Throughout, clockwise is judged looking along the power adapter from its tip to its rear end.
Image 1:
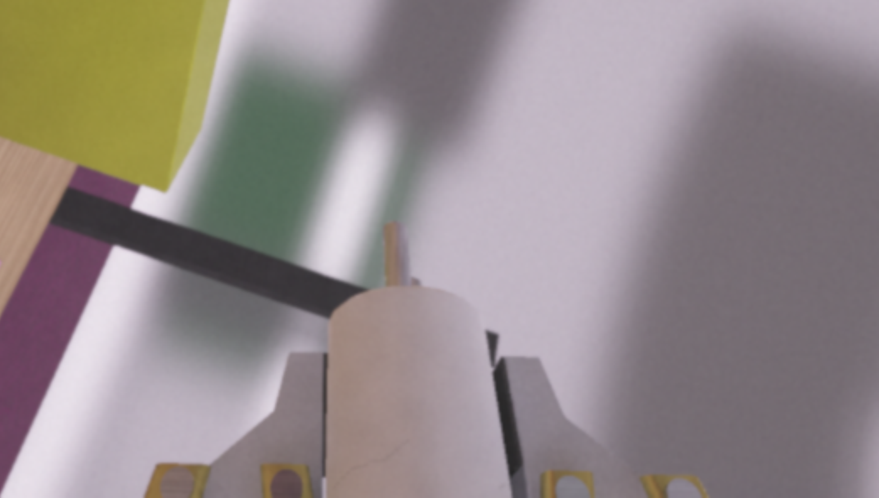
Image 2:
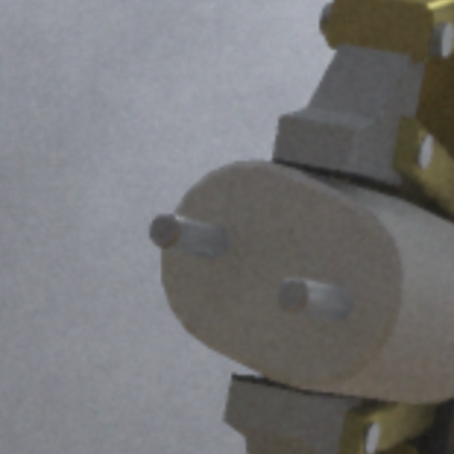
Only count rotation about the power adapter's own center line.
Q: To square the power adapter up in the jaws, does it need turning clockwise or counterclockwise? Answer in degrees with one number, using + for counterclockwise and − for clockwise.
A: 14

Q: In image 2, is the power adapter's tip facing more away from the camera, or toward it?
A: Toward

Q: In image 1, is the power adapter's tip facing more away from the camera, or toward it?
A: Away
